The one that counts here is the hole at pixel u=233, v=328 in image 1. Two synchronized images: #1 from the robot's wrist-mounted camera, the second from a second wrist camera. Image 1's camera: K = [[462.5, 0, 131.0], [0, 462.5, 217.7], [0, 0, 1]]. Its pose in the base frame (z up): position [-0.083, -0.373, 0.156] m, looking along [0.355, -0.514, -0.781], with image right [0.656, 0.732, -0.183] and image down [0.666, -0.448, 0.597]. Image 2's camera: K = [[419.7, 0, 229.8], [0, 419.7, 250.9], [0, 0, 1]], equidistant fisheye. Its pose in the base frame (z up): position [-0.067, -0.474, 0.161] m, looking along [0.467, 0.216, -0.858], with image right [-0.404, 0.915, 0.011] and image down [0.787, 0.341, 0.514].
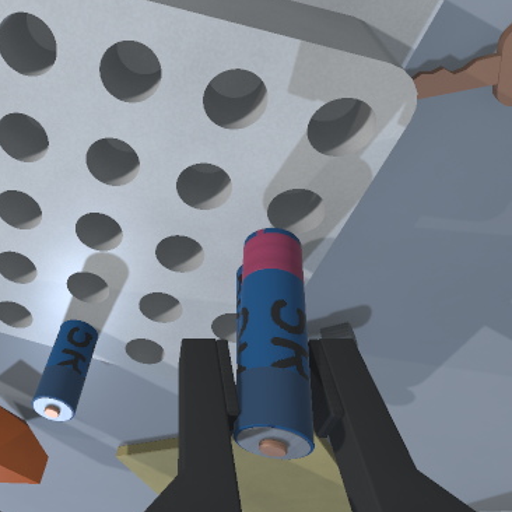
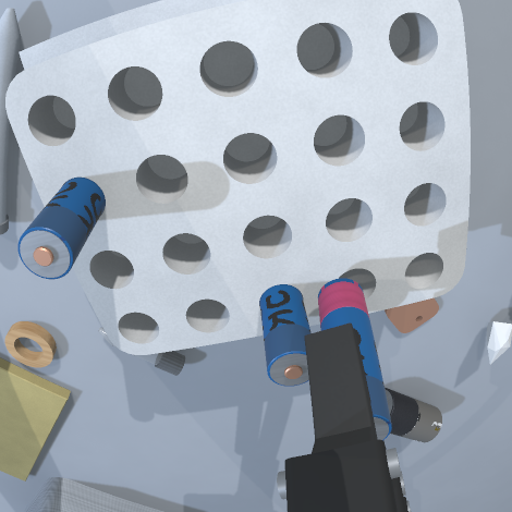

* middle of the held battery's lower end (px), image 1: (272, 246)
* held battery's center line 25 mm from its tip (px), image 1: (272, 328)
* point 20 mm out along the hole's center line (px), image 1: (233, 380)
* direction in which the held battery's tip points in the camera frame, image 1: [0.21, -0.68, 0.70]
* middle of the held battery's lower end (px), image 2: (340, 296)
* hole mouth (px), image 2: (207, 316)
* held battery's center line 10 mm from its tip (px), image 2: (344, 317)
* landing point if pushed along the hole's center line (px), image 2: (334, 280)
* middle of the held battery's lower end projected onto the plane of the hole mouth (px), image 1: (270, 226)
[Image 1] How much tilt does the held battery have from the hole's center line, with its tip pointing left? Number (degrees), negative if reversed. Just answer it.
-2.8
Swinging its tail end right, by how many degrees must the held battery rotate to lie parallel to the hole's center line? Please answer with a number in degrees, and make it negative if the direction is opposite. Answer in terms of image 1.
2.8
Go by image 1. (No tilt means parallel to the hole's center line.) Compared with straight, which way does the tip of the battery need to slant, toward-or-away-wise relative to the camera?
Away from the camera
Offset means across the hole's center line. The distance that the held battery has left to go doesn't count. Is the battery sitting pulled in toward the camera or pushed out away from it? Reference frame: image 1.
Pulled in toward the camera, 42 mm.
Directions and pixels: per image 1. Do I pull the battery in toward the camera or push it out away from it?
Push it out away from the camera, 42 mm.
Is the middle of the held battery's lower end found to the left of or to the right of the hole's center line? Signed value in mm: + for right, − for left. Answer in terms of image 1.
11
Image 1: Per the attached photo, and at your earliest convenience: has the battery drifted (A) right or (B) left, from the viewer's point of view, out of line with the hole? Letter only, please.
A
